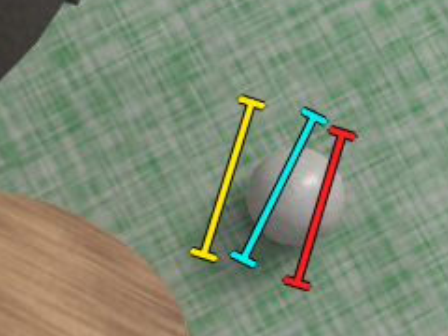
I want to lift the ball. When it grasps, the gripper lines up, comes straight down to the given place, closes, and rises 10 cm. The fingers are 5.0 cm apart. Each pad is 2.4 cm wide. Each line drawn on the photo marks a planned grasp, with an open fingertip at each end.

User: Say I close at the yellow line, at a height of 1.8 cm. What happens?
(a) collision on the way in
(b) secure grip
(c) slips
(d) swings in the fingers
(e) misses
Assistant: c
